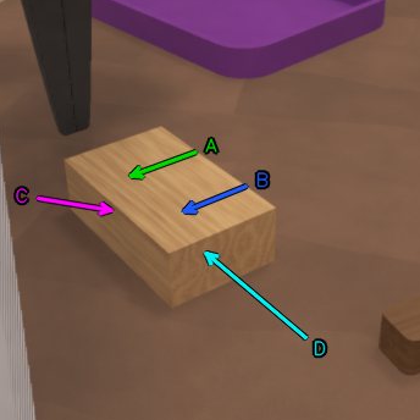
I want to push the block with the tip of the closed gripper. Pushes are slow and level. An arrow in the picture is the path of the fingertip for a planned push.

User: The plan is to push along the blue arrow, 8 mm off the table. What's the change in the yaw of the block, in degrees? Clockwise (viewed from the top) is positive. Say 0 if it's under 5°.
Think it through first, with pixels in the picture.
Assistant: The push goes from (245, 186) to (184, 211).
In the picture, it goes mostly left.
The center of mass is at (166, 208). Projected to the push's height, it's at (166, 219).
The push's line passes through the center of mass.
Pushing left, through the center of mass, slides it with almost no turn.
Answer: 0
